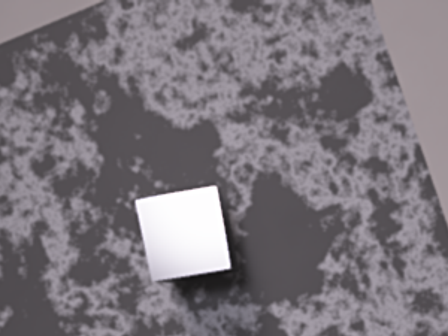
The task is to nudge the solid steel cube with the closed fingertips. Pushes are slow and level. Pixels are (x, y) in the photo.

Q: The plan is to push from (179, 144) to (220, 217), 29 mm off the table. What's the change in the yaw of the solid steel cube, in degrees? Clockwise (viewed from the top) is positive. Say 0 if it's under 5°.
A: 27
